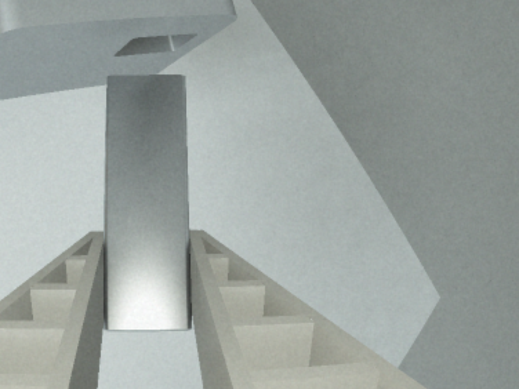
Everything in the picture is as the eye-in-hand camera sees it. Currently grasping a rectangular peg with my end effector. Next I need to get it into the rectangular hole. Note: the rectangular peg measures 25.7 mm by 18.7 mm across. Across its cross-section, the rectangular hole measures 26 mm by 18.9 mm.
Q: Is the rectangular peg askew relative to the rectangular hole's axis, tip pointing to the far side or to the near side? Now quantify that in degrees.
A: far side, 15°
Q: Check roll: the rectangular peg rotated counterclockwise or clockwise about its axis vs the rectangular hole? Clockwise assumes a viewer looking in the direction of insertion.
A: counterclockwise
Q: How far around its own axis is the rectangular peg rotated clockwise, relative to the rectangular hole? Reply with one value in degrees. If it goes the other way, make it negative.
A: -25
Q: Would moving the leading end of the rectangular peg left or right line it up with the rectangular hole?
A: right
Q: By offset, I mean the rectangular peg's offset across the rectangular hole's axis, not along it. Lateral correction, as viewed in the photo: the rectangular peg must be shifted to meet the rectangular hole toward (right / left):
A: Right
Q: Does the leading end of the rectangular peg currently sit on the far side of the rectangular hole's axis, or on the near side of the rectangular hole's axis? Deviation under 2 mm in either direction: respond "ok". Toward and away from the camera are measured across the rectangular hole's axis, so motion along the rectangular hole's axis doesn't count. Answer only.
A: near side
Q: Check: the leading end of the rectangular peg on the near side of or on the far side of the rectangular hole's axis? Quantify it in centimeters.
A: near side, 0.57 cm
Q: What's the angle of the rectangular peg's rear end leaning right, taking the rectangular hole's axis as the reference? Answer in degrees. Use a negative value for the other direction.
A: -12
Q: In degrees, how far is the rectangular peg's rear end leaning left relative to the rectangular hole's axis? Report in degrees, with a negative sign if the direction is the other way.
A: 12
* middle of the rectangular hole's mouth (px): [155, 45]
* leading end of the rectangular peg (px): [146, 87]
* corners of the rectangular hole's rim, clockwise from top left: [112, 57], [133, 37], [199, 33], [174, 51]
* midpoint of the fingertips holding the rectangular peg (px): [147, 256]
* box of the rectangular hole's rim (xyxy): [112, 33, 199, 57]
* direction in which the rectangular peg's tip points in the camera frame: [-0.03, -0.97, 0.25]
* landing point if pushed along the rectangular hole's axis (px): [136, 44]
